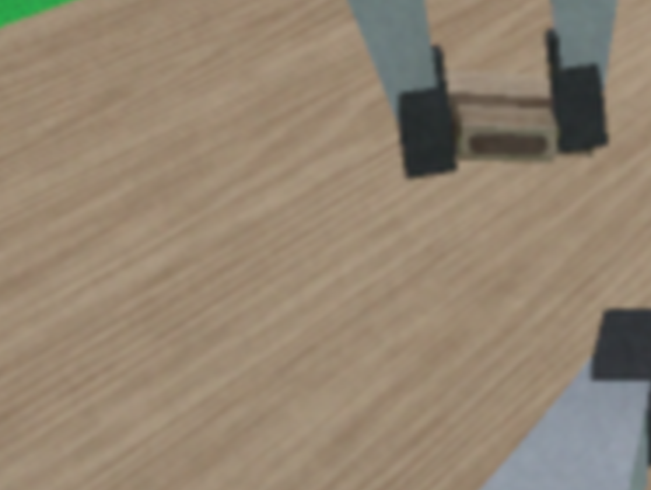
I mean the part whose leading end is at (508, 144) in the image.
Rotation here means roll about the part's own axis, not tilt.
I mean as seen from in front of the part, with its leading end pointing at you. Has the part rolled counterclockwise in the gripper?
no

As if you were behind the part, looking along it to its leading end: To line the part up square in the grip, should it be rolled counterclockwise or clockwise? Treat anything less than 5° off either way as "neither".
clockwise
